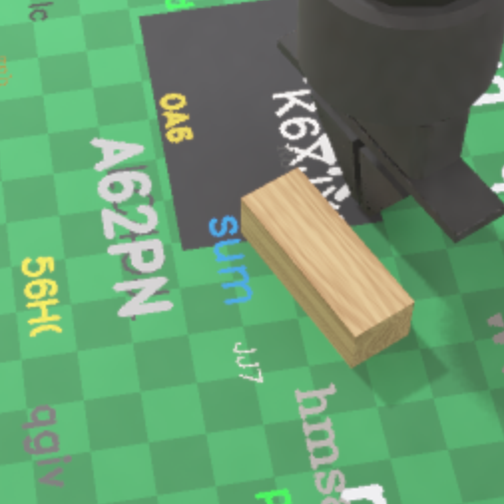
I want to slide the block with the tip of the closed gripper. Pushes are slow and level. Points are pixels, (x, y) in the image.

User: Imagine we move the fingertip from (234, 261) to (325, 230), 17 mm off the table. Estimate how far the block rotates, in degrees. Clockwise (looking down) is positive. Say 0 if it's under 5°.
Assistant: 34
